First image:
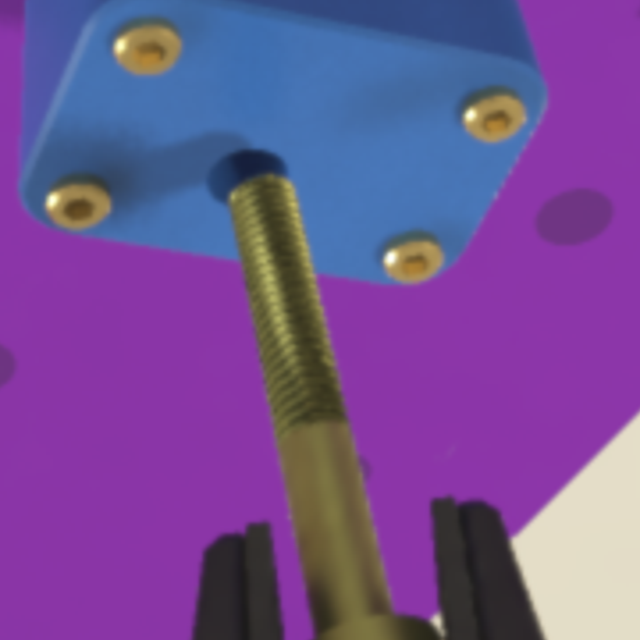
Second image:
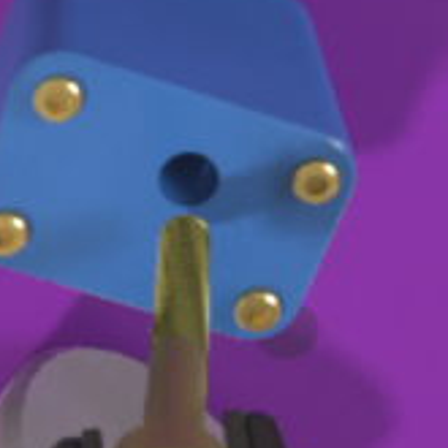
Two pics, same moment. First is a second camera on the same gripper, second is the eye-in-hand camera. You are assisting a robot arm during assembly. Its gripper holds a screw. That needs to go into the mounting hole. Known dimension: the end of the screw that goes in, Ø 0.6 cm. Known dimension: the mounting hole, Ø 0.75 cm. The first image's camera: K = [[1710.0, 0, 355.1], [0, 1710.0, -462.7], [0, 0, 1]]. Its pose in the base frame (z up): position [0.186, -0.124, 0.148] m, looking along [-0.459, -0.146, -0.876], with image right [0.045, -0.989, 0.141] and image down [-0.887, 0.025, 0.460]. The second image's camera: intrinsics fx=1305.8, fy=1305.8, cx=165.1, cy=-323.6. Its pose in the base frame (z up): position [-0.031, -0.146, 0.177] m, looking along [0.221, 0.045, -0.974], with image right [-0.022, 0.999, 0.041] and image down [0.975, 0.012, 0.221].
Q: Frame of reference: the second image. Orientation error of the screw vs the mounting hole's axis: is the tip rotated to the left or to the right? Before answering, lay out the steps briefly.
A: Tip at (184, 236)
30 mm back along its center line: (174, 415)
If it were straight, that would be at (202, 438)
The difference has a component of 26.0 px to the left
At about 10.6 px/mm, that's 26.0 / 10.6 = 2.5 mm
Its back end leans asin(2.5 / 30) = 5° that way, so its tip points to the right
Final answer: Right

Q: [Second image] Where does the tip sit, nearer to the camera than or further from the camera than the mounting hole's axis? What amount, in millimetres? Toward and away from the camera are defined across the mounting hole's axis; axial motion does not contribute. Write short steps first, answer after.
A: The second image: tip at (184, 236), mounting hole at (188, 179)
The first image: tip at (261, 195), mounting hole at (248, 178)
Let g be the gap along the axis, d the offset away from the second image's camera, and s the offset to the right in the second image
s ≈ -1.1 mm
In the second image it looks 6.1 mm out along the axis: 0.56 g + 0.83 d = 6.1
In the first image it looks 1.5 mm out along the axis: 0.75 g - 0.67 d + 0.01 s = 1.5
Solving: g = 5.4 mm, d = 3.7 mm
Final answer: Further, 3.7 mm

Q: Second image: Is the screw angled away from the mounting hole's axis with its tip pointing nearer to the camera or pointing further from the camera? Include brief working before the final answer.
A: Tip at (184, 236)
30 mm back along its center line: (174, 415)
If it were straight, that would be at (202, 438)
The difference has a component of 24.4 px nearer to the camera
At about 8.96 px/mm, that's 24.4 / 8.96 = 2.7 mm
Its back end leans asin(2.7 / 30) = 5° that way, so its tip points further from the camera
Final answer: Further

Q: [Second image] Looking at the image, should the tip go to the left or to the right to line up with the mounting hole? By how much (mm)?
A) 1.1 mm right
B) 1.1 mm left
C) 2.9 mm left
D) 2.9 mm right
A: A
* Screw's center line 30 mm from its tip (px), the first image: (336, 543)
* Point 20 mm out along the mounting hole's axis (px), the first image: (269, 374)
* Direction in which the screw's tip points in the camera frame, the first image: [-0.23, -0.53, 0.82]
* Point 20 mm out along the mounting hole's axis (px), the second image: (199, 292)
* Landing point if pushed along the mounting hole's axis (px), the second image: (182, 207)
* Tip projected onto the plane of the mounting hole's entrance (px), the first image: (256, 147)
